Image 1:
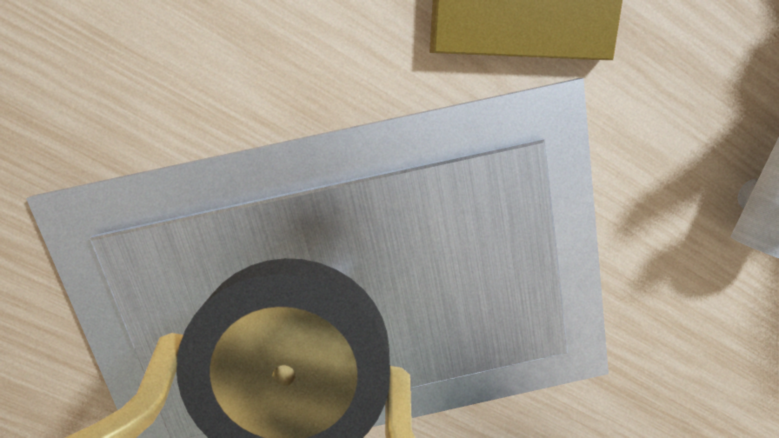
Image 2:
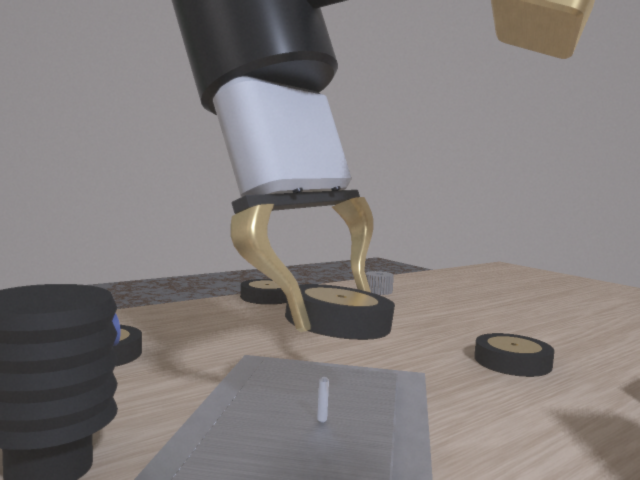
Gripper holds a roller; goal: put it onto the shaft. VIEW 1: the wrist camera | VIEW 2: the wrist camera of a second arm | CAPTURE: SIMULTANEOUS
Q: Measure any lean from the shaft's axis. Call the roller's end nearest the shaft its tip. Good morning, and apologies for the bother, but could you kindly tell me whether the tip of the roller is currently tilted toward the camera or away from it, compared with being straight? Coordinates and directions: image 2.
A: Toward

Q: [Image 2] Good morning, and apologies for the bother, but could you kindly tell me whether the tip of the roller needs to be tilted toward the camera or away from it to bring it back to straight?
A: Away

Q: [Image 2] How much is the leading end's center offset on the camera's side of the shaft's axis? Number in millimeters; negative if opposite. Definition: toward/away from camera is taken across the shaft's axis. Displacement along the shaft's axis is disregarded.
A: -9.1

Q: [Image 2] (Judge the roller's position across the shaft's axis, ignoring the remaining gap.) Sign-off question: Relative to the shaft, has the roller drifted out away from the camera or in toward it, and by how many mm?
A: Out away from the camera, 9.1 mm

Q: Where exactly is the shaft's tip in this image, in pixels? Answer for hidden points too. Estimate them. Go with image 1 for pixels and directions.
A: (332, 313)

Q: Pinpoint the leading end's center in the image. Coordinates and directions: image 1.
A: (292, 349)

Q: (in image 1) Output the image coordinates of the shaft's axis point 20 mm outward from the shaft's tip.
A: (330, 345)

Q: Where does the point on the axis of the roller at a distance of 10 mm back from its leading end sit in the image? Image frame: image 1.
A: (286, 367)

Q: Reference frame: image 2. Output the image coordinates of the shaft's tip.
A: (324, 377)

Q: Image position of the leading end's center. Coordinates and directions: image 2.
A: (337, 323)

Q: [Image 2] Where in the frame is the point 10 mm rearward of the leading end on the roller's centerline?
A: (340, 304)

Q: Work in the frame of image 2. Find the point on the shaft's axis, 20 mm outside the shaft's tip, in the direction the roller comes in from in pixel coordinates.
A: (326, 338)

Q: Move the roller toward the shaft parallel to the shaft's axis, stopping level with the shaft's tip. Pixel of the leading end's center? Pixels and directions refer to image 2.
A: (335, 371)

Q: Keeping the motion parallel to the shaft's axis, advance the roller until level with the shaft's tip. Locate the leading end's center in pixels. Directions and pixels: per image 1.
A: (299, 308)
